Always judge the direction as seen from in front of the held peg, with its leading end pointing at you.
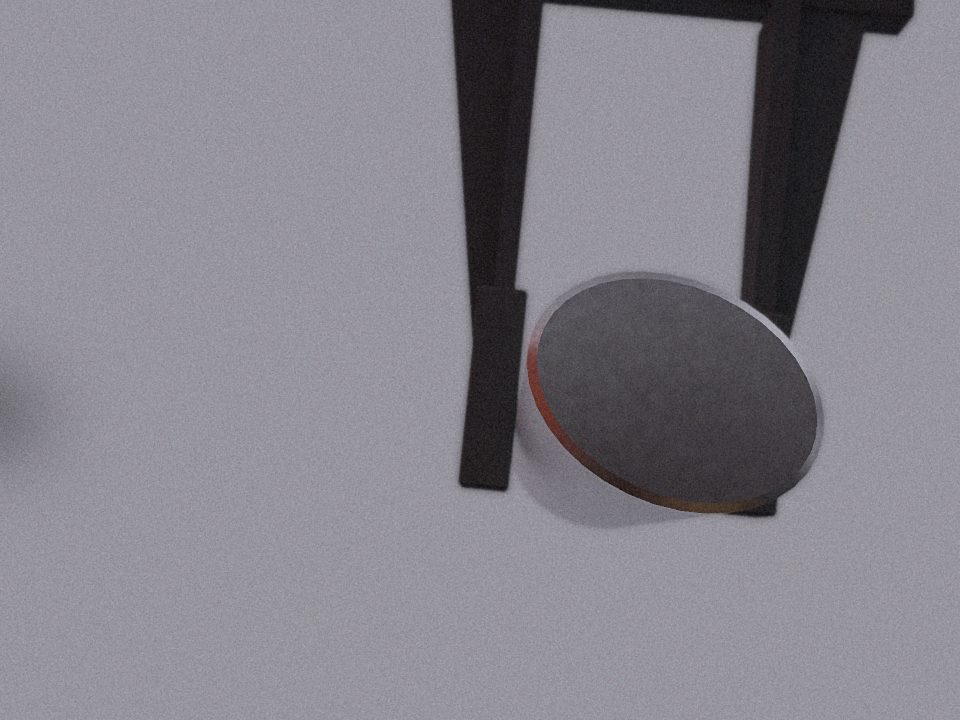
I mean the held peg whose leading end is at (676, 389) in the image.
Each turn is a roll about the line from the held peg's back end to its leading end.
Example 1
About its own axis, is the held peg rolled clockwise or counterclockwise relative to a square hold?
clockwise
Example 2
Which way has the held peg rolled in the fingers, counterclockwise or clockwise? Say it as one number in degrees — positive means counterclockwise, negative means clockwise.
-19.4
